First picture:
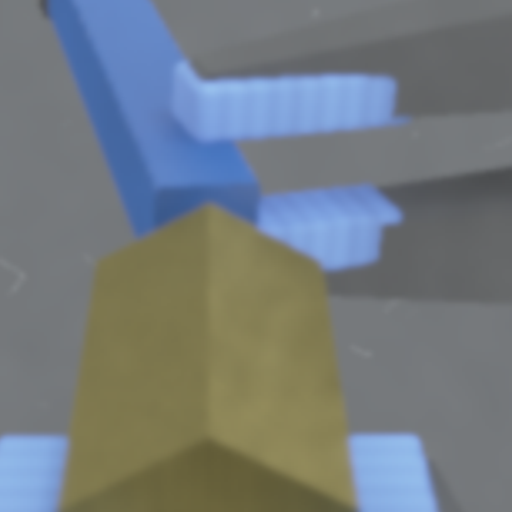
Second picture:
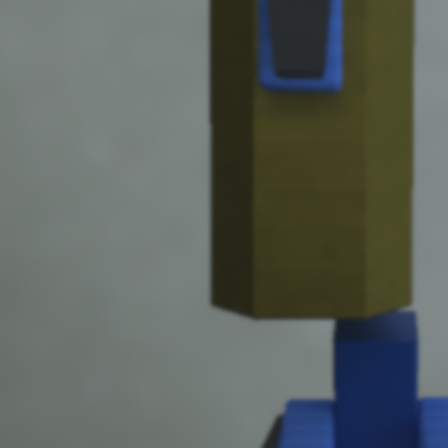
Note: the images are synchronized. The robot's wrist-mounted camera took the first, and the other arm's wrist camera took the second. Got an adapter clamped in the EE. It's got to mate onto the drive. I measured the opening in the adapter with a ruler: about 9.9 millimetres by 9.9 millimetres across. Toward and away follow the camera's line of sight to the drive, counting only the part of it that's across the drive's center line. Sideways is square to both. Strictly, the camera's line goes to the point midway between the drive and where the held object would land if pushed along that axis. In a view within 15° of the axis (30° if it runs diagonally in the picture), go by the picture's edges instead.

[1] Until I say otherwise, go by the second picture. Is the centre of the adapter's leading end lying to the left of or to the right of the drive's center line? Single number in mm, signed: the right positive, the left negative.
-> -7.2
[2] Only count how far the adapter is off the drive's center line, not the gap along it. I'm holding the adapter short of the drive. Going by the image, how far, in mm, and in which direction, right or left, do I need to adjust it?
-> 7.2 mm, right
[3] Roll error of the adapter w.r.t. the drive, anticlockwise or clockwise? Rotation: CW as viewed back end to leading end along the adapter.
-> anticlockwise
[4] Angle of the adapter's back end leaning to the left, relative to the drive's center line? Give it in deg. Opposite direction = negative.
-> -1
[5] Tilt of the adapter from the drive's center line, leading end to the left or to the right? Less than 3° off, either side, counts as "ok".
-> ok
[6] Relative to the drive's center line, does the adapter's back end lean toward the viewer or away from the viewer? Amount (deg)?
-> 13° away
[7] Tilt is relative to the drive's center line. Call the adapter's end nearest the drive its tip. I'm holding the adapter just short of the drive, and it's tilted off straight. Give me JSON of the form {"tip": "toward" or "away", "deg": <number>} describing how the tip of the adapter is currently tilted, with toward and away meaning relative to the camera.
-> {"tip": "toward", "deg": 13}
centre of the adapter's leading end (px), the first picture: (209, 316)
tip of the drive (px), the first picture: (206, 233)
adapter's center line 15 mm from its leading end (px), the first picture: (209, 407)
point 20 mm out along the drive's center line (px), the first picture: (262, 348)
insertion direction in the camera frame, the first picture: [-0.25, -0.40, 0.88]
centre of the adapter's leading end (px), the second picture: (312, 306)
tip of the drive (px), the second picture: (375, 325)
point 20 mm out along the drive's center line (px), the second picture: (374, 152)
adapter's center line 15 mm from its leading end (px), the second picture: (312, 173)
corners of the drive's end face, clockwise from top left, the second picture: (335, 310), (416, 309), (419, 341), (331, 342)
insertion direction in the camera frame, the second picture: [0.00, 0.96, 0.27]
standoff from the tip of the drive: 2.4 mm
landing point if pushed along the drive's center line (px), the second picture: (312, 326)
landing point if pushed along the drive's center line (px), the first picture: (203, 303)
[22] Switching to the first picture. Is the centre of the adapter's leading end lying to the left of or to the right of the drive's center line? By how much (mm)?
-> 2.8 mm left
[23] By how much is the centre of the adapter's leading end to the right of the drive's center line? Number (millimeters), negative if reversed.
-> -2.8
